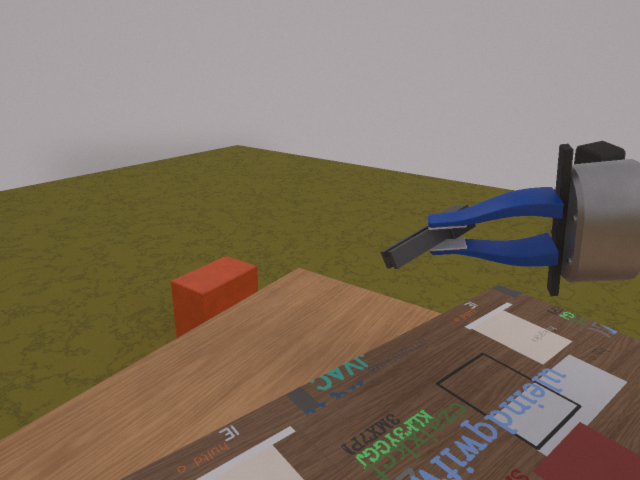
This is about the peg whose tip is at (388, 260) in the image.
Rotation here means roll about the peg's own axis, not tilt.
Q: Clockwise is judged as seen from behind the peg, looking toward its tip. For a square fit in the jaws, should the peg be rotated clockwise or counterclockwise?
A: Counterclockwise

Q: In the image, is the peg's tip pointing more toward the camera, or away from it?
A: Toward

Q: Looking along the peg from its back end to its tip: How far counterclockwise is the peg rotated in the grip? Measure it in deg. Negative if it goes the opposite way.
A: -23
